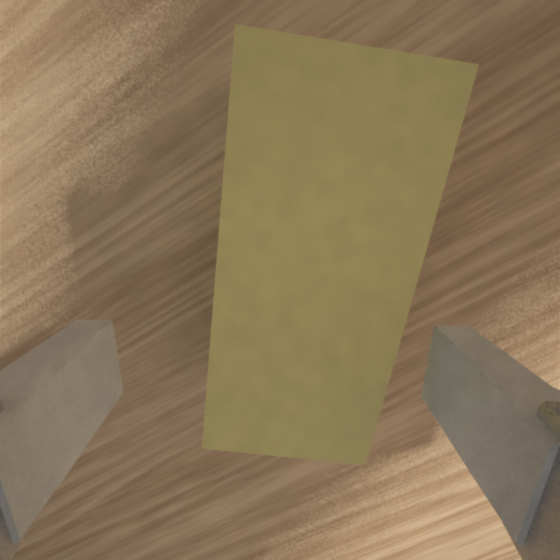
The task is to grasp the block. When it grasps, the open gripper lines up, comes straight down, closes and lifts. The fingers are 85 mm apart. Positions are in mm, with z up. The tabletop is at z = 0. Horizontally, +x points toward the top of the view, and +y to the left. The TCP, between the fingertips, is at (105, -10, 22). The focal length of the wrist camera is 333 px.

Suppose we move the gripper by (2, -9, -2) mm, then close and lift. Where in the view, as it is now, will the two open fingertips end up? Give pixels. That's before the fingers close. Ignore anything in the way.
(152, 348) and (456, 352)

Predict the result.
It's held firmly, and lifts cleanly.

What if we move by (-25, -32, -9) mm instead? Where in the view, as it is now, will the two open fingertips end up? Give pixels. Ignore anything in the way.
(242, 410) and (502, 413)

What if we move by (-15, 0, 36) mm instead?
(44, 531) and (496, 534)
